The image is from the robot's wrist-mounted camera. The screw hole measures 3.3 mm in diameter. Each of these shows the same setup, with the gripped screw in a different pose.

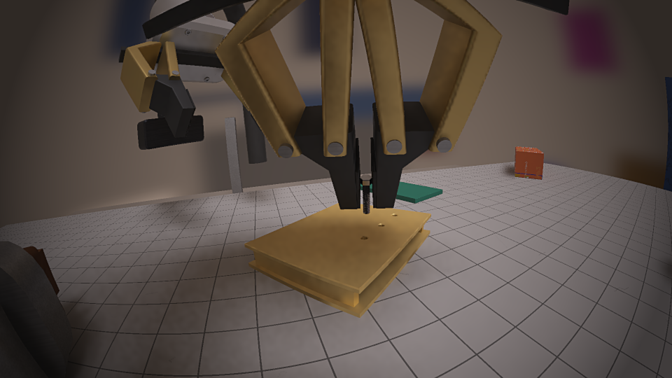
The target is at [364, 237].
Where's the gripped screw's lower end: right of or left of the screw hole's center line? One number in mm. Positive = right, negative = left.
1

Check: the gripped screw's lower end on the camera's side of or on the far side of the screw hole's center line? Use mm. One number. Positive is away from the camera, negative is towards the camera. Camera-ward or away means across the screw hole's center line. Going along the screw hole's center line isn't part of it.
0
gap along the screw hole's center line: 12 mm

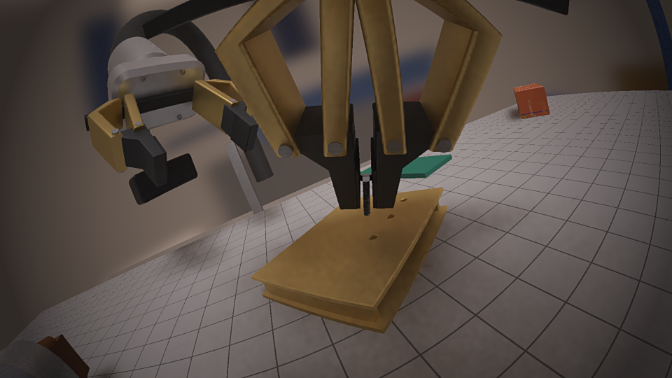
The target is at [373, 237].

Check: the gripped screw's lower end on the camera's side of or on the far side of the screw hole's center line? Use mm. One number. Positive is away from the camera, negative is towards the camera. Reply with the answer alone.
9
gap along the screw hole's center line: 6 mm

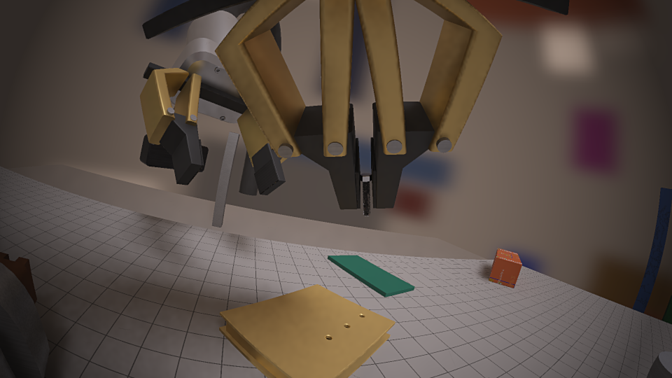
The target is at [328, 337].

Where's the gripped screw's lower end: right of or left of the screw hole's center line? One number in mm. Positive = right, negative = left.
2

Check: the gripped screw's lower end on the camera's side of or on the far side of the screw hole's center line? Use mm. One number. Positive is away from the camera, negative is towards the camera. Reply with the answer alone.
0
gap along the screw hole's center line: 62 mm

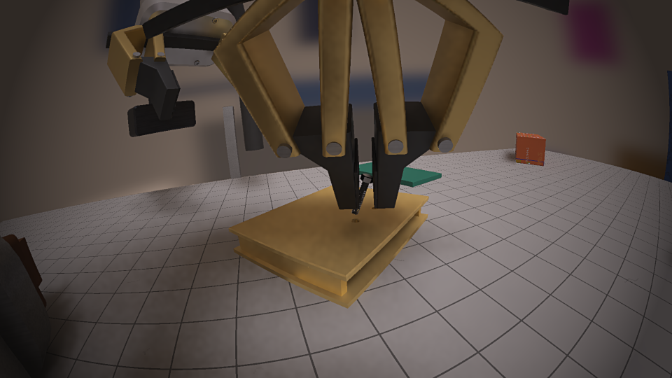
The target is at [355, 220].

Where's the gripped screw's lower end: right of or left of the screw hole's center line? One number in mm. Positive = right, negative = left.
0

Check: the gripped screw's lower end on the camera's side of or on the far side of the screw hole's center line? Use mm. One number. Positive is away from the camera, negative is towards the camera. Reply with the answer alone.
3
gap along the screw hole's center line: 2 mm

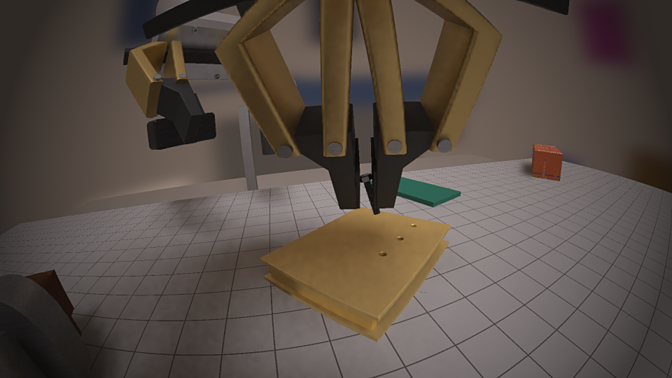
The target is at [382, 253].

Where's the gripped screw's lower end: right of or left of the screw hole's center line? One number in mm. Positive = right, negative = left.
-3

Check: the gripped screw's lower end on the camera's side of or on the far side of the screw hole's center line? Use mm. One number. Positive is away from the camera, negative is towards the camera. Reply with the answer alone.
3
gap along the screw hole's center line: 17 mm

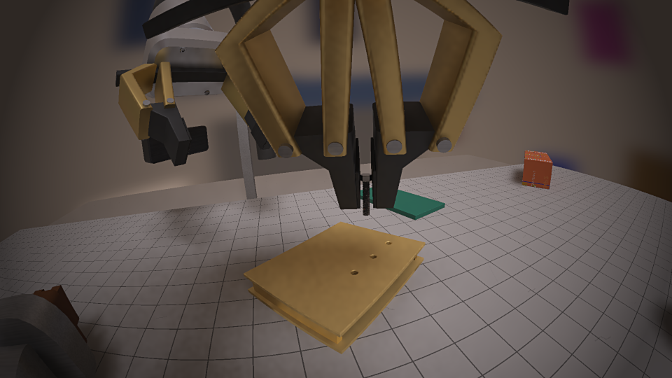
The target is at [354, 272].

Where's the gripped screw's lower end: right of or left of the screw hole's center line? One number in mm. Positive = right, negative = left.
6

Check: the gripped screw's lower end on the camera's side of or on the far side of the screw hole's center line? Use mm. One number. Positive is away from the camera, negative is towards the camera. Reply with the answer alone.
0
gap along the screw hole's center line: 29 mm

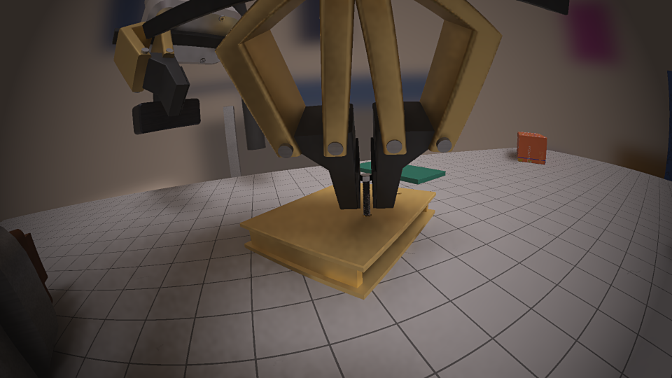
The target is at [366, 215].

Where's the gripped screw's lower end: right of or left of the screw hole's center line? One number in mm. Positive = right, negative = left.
0

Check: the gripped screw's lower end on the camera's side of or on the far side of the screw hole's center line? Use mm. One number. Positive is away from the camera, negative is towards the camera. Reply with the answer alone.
0
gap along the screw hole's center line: 0 mm
